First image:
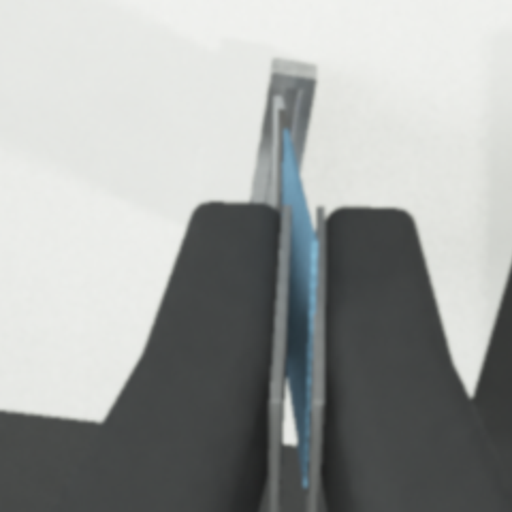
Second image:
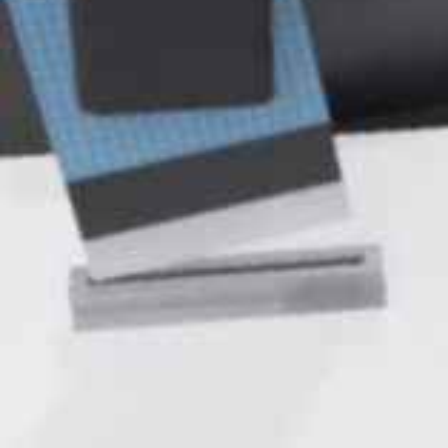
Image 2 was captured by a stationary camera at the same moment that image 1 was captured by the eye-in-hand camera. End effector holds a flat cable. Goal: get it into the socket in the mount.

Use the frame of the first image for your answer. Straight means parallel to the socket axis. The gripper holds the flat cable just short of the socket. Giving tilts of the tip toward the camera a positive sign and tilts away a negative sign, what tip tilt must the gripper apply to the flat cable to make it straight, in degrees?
+7°
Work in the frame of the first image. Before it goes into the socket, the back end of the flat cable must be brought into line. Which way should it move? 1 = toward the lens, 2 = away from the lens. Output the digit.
2
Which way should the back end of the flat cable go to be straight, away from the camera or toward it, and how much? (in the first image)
Away from the camera, 7 degrees.
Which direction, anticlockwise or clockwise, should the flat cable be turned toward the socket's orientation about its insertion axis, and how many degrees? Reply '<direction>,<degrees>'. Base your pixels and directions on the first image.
clockwise,7
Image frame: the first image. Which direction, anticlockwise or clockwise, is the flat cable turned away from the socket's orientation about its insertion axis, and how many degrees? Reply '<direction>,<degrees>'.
anticlockwise,7
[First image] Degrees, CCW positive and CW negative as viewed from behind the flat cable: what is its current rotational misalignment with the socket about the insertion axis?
7°
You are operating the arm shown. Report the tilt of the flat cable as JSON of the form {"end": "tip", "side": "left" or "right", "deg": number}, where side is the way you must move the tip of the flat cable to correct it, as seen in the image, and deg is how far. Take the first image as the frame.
{"end": "tip", "side": "right", "deg": 6}
